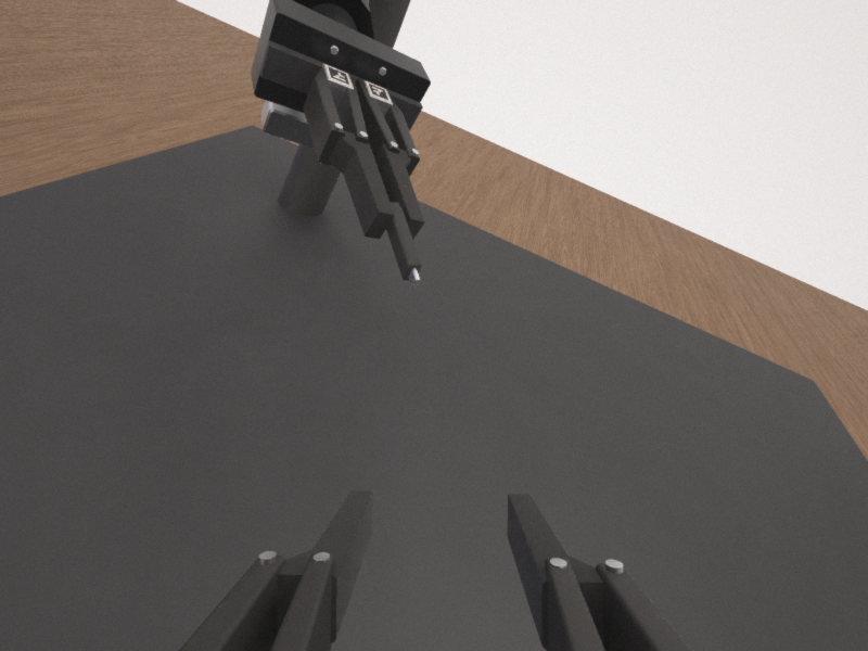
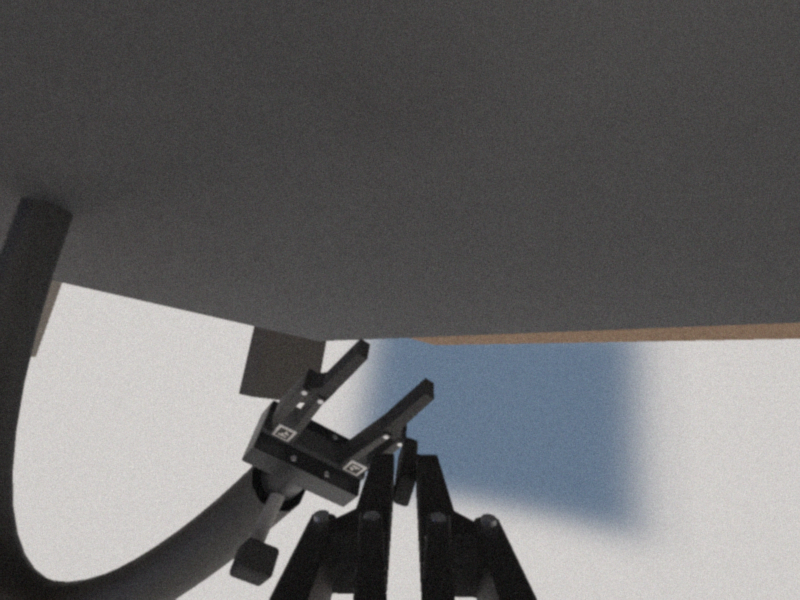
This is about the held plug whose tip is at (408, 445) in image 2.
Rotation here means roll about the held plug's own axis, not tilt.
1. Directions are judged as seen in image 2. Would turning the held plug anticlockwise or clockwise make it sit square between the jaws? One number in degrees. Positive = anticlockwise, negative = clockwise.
16
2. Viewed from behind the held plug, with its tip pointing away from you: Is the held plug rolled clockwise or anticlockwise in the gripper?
Clockwise
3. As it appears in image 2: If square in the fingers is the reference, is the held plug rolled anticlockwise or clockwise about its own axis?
Clockwise
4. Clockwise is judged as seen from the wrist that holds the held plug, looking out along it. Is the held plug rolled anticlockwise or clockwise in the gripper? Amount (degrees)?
Clockwise, 16 deg
